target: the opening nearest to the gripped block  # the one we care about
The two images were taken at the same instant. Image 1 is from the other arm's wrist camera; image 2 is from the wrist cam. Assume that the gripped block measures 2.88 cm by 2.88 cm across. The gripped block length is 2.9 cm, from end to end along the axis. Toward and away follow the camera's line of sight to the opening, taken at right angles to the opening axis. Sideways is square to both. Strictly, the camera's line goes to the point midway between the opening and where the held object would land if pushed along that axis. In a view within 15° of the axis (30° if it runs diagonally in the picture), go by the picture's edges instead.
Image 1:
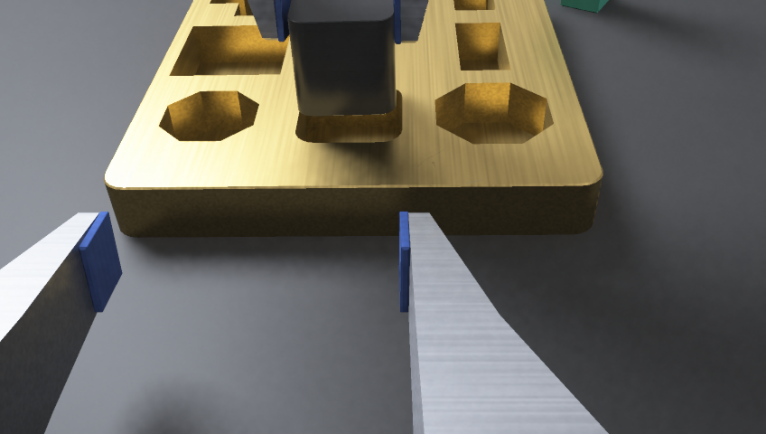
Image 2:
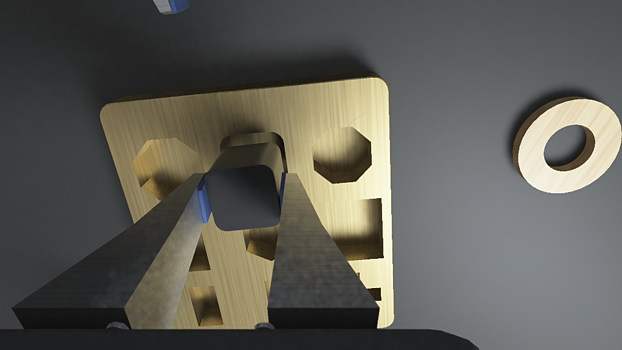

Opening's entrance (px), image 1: (350, 113)
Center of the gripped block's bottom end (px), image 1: (348, 90)
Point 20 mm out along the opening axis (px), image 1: (346, 54)
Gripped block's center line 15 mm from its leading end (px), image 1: (345, 44)
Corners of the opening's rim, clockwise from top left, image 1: (304, 87), (402, 86), (402, 141), (292, 143)
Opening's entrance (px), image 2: (255, 164)
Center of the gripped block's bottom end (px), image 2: (254, 172)
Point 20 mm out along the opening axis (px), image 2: (248, 180)
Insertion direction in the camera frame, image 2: [0.02, -0.39, 0.92]
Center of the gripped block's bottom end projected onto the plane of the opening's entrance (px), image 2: (256, 167)
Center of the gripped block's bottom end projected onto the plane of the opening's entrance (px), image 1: (349, 110)

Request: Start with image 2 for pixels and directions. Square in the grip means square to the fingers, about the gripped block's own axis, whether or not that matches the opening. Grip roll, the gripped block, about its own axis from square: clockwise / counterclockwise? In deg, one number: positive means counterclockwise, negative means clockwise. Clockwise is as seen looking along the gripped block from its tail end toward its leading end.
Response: 7

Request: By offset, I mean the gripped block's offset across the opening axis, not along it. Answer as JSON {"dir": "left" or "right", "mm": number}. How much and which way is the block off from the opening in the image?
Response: {"dir": "right", "mm": 1}

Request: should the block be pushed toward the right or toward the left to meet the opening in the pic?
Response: toward the left

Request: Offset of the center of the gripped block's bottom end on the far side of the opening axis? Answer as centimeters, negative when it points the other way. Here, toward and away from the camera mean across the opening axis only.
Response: 0.1

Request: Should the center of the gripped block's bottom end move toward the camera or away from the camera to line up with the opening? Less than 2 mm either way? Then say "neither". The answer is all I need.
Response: neither

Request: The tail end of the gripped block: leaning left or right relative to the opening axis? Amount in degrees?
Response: 0°

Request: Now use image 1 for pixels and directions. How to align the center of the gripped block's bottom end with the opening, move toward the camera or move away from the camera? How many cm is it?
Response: Toward, 0.2 cm

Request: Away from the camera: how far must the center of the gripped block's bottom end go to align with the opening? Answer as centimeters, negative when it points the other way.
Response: -0.2
